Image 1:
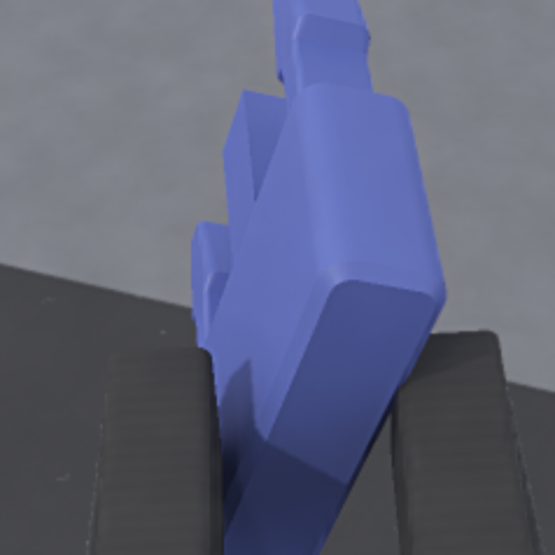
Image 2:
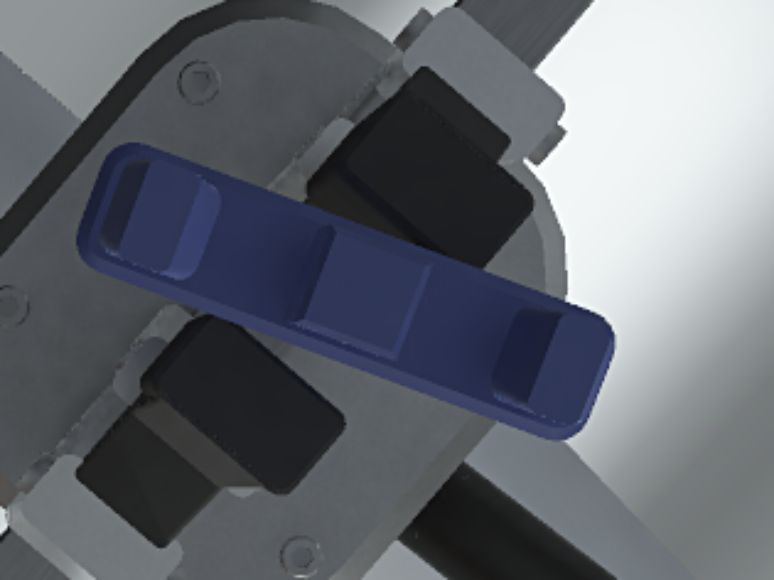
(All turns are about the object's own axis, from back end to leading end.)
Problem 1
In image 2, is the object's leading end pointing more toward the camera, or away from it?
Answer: toward
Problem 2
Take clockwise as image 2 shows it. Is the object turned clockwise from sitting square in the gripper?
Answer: no
